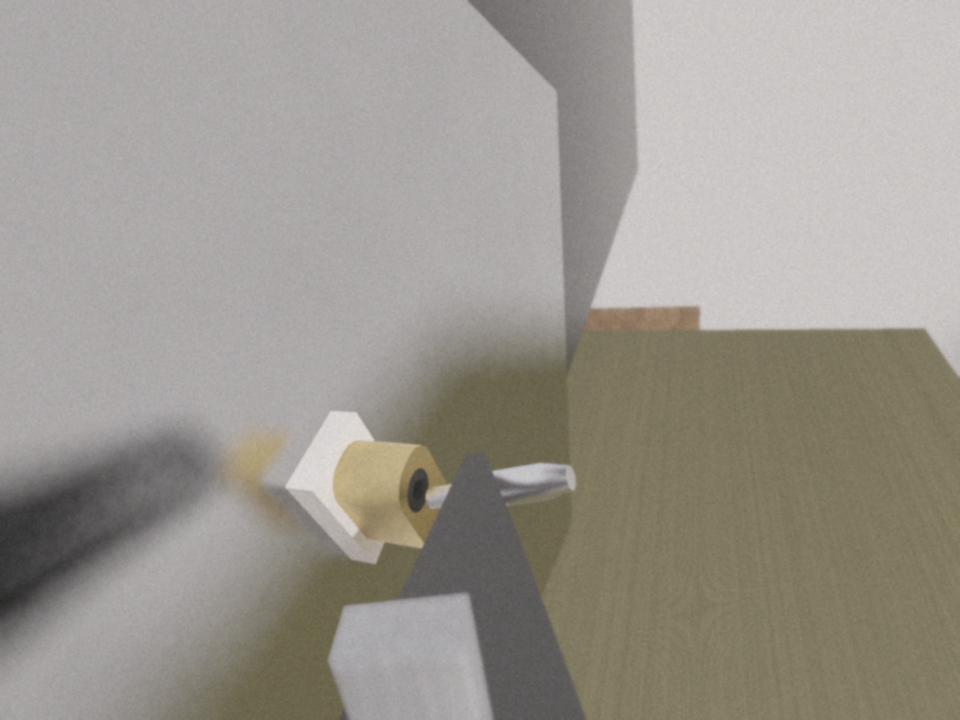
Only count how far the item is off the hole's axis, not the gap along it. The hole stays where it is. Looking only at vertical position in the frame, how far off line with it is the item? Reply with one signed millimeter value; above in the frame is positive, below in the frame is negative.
-1.8 mm

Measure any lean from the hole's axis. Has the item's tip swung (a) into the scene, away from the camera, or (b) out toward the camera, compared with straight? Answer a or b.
a

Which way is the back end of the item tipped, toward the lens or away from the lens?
Toward the lens

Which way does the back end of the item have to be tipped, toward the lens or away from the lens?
Away from the lens

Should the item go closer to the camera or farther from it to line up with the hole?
Farther

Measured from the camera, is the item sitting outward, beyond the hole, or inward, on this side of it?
Inward

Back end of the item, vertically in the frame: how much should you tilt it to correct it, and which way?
12°, down
